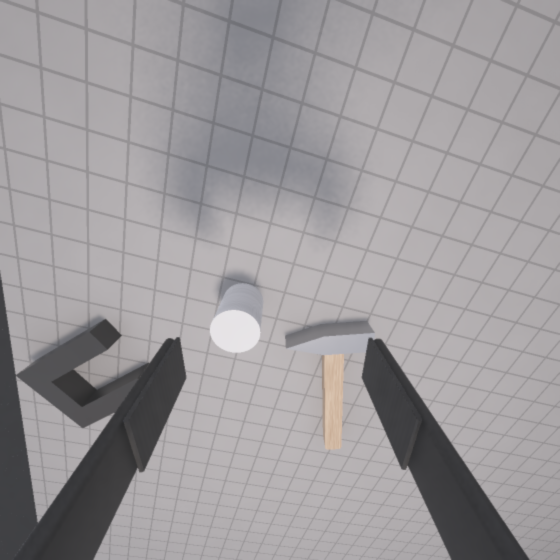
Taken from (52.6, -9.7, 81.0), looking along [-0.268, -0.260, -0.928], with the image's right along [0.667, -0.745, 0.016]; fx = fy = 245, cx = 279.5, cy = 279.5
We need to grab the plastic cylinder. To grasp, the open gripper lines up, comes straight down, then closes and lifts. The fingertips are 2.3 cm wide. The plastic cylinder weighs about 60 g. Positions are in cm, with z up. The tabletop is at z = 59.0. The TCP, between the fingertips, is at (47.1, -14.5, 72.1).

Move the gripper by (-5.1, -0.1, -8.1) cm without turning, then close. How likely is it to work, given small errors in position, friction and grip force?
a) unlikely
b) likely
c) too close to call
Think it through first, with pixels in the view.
Open fingertips: (183, 330) and (283, 330)
Their height above the table: 5.1 cm
Way in: clear.
The fingers overlap it by 0.3 cm from their tips.
Width at the pads: 3.9 cm
Once gripped, the pads press on it head-on.
Weight: about 60 g
Center of mass: (239, 315), 0.1 cm horizontally from the middle of where it's gripped
The pads can hold that.
Answer: b

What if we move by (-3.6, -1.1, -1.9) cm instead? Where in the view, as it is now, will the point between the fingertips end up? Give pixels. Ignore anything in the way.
(248, 383)

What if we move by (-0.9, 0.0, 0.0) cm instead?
(262, 369)

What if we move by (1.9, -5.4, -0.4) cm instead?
(380, 387)

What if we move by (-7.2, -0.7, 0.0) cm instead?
(195, 447)
